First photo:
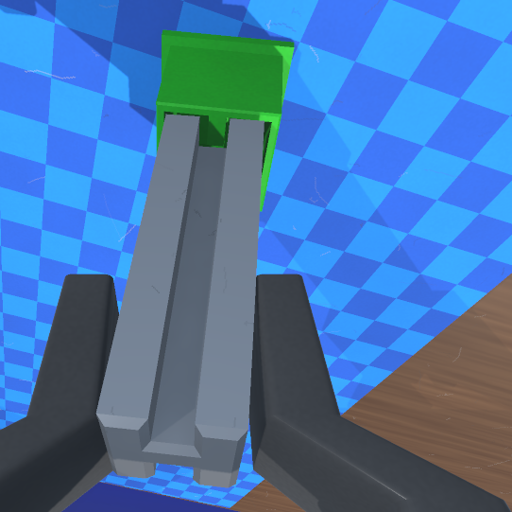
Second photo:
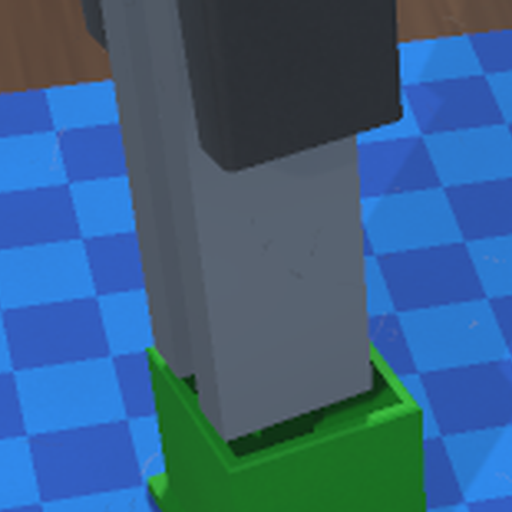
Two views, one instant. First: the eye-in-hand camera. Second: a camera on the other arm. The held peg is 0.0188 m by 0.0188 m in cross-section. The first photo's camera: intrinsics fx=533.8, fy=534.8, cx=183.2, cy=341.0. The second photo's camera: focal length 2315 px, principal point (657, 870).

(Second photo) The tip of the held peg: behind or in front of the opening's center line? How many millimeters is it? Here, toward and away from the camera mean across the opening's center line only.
1.0 mm in front
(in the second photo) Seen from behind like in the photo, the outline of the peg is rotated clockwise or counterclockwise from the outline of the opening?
counterclockwise
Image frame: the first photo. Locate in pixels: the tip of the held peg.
(213, 156)
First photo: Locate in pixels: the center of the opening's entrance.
(213, 162)
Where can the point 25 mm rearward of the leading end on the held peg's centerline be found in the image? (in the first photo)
(201, 242)
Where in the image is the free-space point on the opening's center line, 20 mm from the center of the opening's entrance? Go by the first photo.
(204, 228)
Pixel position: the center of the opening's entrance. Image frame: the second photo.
(282, 376)
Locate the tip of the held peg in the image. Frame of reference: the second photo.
(263, 375)
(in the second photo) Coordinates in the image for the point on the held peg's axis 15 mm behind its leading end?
(252, 271)
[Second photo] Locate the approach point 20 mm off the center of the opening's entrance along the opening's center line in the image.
(268, 237)
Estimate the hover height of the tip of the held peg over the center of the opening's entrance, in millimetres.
1.2
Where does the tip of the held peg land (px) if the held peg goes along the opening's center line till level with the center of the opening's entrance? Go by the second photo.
(264, 382)
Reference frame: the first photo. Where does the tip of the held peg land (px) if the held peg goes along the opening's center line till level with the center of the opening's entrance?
(213, 152)
